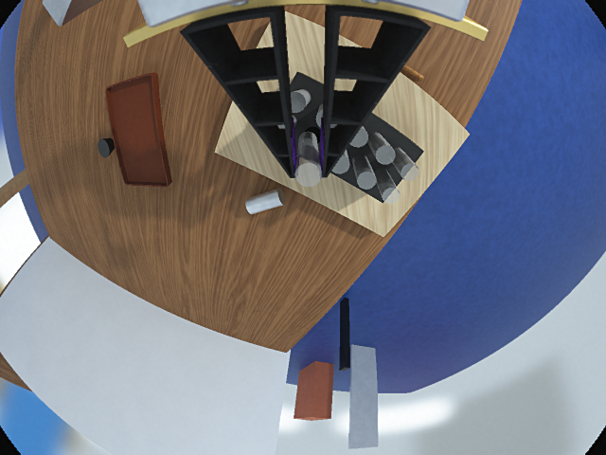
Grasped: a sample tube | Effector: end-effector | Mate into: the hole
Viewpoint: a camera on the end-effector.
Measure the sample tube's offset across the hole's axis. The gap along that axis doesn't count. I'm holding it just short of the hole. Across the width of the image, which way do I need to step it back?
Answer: To the right.

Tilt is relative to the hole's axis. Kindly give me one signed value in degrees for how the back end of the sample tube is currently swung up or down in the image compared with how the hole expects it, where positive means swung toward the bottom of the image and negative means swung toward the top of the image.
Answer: +2°

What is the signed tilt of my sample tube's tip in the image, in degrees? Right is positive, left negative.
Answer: -5°

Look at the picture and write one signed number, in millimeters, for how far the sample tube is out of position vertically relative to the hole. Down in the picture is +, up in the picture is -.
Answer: +1.6 mm

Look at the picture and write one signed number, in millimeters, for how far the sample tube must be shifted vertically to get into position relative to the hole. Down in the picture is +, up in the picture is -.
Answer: -1.6 mm

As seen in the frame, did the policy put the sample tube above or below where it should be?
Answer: Below
